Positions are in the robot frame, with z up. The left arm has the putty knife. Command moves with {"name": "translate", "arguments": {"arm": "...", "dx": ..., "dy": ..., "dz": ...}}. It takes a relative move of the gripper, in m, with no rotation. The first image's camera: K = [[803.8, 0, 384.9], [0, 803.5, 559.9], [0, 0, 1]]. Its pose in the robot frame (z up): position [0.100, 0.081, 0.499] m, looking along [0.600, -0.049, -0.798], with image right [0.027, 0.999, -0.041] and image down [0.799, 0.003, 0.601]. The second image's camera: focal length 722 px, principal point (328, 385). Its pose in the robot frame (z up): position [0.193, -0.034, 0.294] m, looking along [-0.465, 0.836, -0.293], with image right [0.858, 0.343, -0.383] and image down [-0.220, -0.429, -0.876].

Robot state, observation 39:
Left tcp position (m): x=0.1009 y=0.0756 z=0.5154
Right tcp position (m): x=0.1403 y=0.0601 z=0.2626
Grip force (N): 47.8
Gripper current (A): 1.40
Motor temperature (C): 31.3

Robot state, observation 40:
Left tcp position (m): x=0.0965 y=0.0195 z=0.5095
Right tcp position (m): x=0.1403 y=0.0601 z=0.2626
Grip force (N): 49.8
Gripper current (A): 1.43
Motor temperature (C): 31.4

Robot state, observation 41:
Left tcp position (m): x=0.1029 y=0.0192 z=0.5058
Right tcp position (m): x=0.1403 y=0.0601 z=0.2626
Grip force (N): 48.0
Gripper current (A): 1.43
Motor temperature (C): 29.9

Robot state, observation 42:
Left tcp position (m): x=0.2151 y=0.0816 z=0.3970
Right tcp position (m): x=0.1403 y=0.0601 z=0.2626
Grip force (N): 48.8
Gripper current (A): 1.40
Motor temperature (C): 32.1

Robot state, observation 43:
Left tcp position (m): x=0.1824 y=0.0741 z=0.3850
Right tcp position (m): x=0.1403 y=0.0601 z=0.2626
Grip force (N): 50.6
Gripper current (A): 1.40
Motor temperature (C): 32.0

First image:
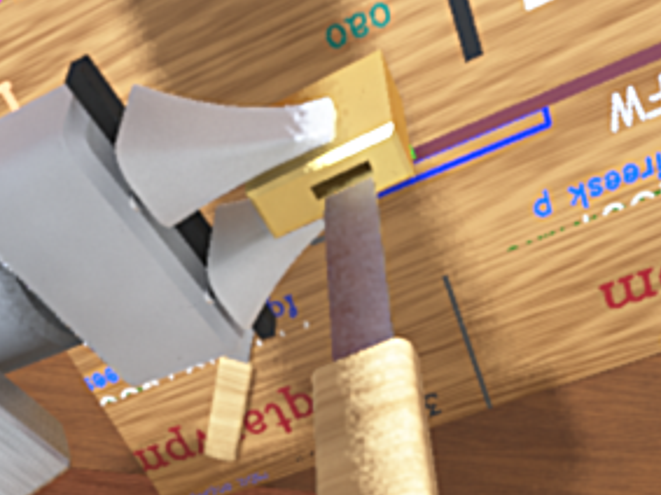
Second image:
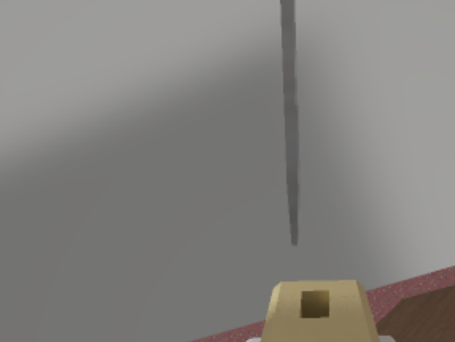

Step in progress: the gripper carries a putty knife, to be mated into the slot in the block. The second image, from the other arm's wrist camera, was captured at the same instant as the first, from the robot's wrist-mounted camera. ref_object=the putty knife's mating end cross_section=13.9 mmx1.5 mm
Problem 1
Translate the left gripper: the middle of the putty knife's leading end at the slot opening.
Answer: {"name": "translate", "arguments": {"arm": "left", "dx": 0.0001, "dy": -0.0024, "dz": -0.0095}}

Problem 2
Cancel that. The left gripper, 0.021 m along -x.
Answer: {"name": "translate", "arguments": {"arm": "left", "dx": -0.0210, "dy": 0.0000, "dz": 0.0000}}

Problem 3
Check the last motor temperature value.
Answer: 32.0 C
